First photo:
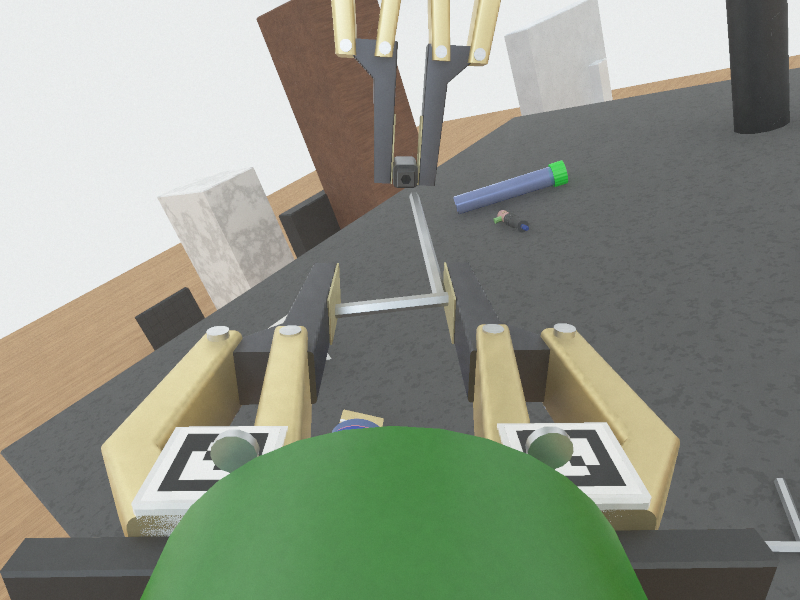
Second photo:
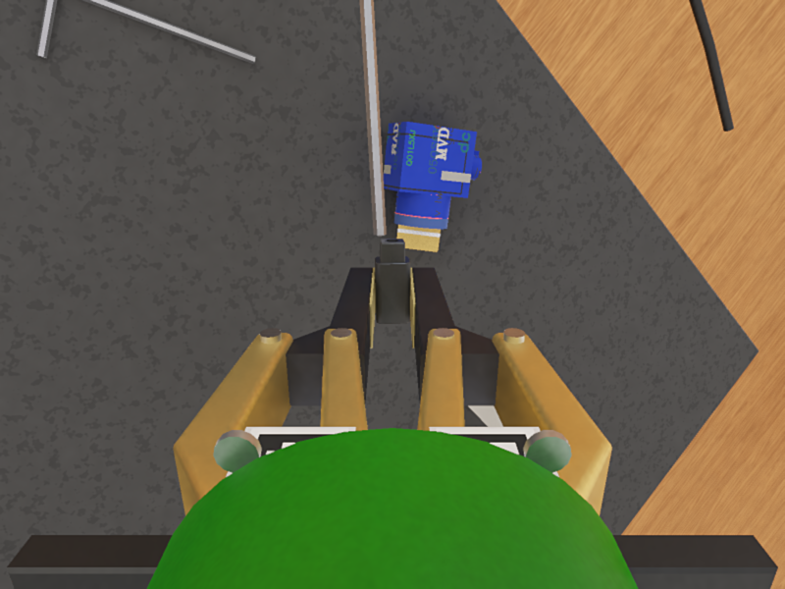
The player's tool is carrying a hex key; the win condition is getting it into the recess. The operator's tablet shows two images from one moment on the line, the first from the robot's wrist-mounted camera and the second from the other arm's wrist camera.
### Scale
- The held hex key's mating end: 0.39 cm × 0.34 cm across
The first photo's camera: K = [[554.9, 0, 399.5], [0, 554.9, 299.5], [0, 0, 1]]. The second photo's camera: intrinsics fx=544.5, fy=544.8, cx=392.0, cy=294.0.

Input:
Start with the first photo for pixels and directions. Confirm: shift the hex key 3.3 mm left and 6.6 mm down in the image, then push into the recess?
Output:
No. That move goes the wrong way. Swing the hex key's back end 2 degrees left and 6 degrees up in the image, pivoting on its tip. Twist it 5 degrees clockwise, as seen from its back end. Move the hex key 3.3 mm left and 6.6 mm up in the image. Then push it straight in.
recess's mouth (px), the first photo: [406, 179]
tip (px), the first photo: [414, 195]
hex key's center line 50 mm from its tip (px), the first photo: [427, 247]
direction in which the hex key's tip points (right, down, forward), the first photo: [-0.07, -0.50, 0.86]
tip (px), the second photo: [379, 235]
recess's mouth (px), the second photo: [392, 240]
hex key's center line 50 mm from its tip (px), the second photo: [369, 58]
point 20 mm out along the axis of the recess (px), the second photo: [391, 170]
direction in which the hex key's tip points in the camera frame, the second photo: [0.05, 0.98, 0.20]
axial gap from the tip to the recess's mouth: 0.3 mm
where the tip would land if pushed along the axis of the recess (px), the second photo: [380, 236]
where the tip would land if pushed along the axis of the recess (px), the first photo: [413, 195]

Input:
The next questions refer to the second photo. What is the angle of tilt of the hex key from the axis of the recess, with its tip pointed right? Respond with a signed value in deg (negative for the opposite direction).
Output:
+3
